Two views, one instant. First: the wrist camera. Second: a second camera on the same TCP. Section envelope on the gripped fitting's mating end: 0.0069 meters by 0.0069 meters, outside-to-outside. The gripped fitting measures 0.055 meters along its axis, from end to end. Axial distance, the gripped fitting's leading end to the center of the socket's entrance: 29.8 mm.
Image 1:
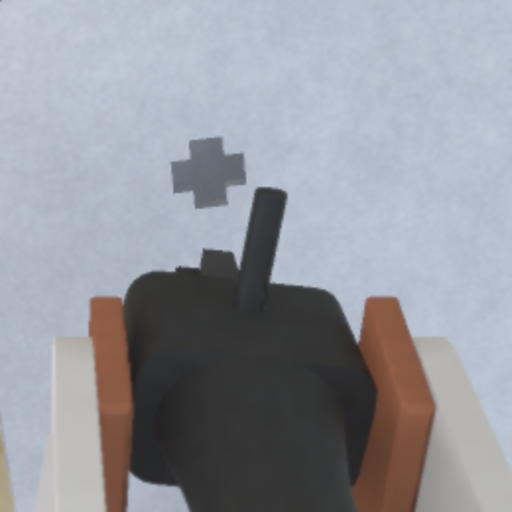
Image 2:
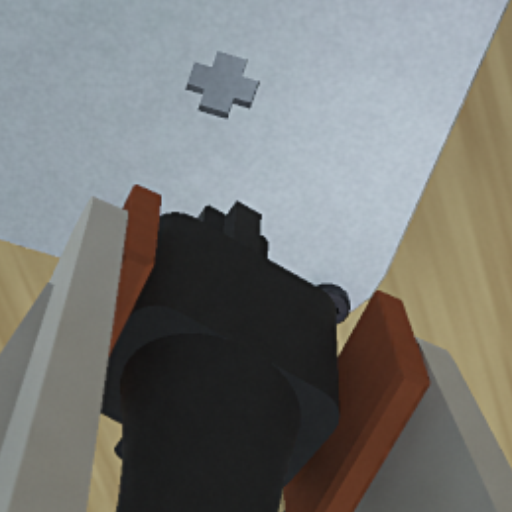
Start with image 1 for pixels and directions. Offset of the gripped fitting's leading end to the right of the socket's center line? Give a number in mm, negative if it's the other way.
-3
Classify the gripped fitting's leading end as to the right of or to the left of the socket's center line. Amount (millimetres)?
Left, 3 mm
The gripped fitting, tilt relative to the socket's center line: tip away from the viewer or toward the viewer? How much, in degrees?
0.0°
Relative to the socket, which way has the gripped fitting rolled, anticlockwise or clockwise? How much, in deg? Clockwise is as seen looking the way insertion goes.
Clockwise, 14.4°
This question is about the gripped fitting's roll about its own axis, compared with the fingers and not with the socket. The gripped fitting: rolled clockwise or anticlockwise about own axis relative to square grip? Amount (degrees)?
Clockwise, 6.7°
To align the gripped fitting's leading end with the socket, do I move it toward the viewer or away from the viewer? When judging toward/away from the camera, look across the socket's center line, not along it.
Away
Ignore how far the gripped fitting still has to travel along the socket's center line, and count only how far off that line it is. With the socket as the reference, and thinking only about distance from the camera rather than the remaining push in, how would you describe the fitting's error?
Closer to the camera than the target
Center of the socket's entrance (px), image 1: [208, 173]
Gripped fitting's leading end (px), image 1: [210, 281]
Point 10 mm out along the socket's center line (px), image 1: [219, 207]
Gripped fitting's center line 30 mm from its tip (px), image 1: [256, 452]
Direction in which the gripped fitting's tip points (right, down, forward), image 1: [0.00, -0.45, 0.89]
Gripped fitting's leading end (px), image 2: [230, 229]
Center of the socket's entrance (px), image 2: [222, 85]
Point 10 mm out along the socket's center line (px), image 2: [216, 121]
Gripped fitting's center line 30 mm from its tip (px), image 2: [206, 434]
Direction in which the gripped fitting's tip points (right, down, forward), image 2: [0.14, -0.45, 0.88]
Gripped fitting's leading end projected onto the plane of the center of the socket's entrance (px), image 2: [245, 101]
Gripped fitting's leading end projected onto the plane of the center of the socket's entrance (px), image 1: [179, 167]
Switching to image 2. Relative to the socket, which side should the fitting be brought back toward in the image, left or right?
Left
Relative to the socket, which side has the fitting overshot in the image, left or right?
Right
